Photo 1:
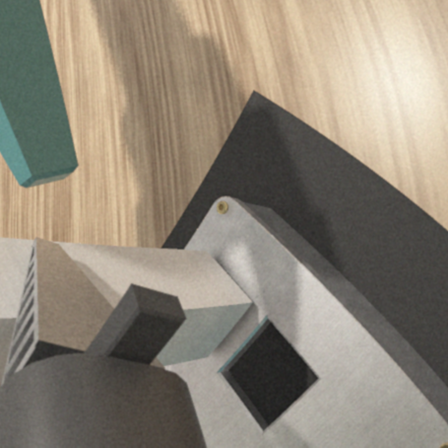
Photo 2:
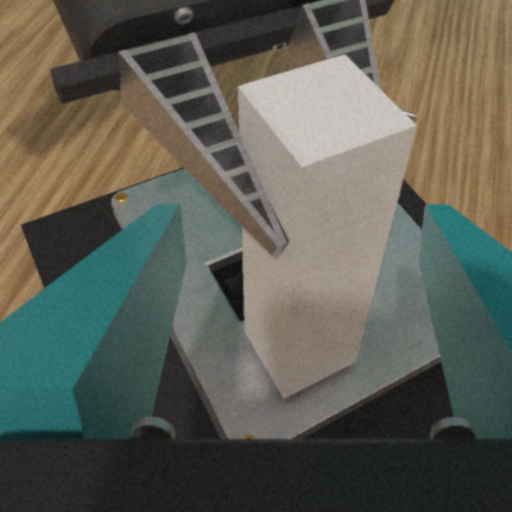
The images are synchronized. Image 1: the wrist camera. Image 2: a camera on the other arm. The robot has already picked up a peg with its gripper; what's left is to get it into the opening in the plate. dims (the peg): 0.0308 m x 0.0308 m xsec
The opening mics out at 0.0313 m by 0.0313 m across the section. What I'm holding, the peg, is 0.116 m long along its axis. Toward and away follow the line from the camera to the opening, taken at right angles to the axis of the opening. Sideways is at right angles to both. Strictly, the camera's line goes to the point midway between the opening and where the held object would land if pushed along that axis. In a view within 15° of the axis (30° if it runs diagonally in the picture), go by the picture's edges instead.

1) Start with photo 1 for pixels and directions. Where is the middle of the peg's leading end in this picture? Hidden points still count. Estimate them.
(209, 304)

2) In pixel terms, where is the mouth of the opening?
(265, 376)

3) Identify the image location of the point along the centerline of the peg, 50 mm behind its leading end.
(120, 310)

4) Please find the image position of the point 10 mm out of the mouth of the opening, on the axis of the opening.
(252, 380)

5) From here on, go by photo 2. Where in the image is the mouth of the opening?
(257, 276)

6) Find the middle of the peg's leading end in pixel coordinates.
(299, 348)

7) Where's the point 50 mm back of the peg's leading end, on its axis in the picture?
(308, 269)

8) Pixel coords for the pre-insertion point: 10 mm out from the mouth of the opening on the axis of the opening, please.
(256, 261)

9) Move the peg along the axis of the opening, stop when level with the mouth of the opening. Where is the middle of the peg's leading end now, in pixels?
(299, 350)

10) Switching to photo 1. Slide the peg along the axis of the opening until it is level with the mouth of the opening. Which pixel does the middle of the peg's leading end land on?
(212, 303)

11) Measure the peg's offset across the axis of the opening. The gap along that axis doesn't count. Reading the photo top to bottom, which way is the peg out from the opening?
Toward the top

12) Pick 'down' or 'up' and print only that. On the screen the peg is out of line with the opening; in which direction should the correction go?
down

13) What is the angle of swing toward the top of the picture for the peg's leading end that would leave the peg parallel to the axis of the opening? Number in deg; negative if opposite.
-1

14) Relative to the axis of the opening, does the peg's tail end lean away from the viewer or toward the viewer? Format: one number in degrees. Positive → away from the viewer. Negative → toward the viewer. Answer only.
1

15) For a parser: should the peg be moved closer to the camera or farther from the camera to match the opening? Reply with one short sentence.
It should be moved closer to the camera.

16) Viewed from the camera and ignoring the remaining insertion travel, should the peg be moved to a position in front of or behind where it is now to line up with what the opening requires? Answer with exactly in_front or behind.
in_front

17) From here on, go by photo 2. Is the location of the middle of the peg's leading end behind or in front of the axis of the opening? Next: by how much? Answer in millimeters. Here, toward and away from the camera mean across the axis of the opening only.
In front, 34 mm

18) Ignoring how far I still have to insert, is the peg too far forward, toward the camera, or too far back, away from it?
It's too far forward.

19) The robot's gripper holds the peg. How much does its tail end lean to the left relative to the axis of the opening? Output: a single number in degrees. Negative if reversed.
-1
